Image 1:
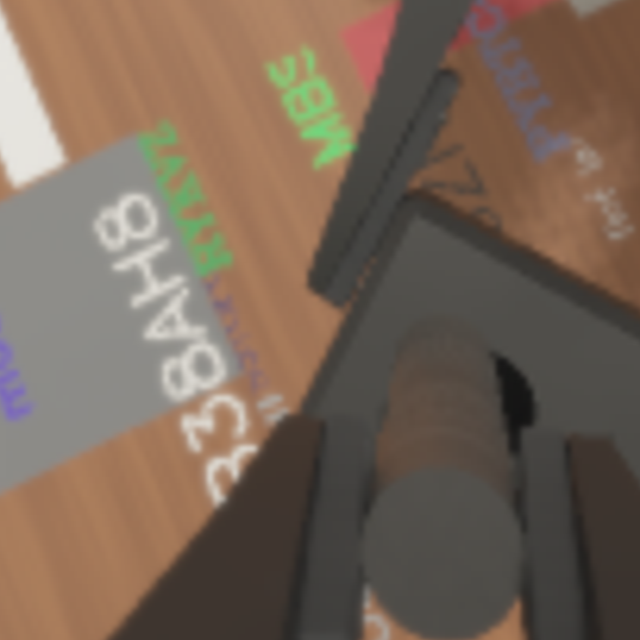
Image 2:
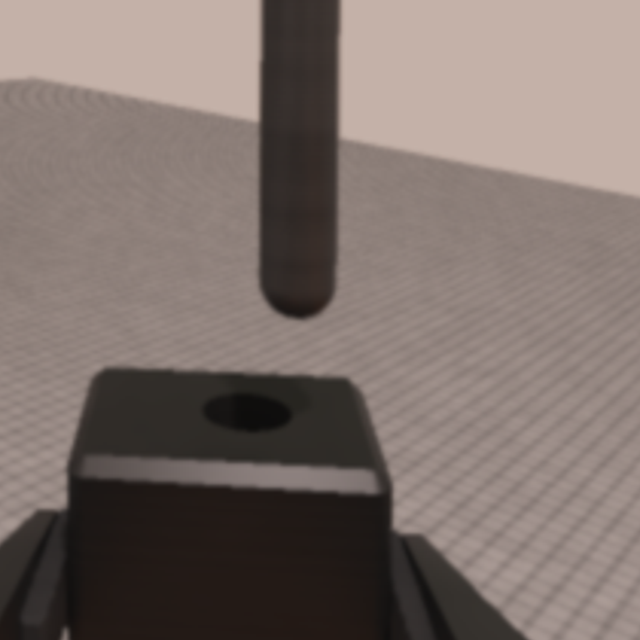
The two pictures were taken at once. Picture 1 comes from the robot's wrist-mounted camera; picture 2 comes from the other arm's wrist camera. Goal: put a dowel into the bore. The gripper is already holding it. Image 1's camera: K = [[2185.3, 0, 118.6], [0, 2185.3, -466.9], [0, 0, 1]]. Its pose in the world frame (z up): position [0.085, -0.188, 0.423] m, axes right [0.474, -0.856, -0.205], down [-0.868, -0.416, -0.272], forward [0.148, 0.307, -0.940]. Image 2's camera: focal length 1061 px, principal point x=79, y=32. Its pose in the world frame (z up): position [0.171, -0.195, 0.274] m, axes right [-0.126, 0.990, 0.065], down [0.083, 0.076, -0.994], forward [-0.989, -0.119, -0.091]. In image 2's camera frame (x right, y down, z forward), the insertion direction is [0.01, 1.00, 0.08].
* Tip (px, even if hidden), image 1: x=444, y=359
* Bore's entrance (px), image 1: x=479, y=408
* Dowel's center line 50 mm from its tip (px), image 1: x=444, y=468
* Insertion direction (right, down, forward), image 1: [0.14, 0.24, 0.96]
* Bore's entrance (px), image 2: x=246, y=411
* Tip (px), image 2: x=297, y=316
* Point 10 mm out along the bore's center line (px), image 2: x=247, y=318
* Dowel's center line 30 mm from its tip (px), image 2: x=300, y=17
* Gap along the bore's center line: 11.5 mm
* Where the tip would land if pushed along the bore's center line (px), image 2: x=295, y=428
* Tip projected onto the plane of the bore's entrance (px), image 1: x=445, y=342
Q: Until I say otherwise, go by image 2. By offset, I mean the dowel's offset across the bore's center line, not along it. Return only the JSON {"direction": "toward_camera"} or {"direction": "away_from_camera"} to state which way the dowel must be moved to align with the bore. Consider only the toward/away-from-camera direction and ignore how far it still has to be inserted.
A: {"direction": "away_from_camera"}
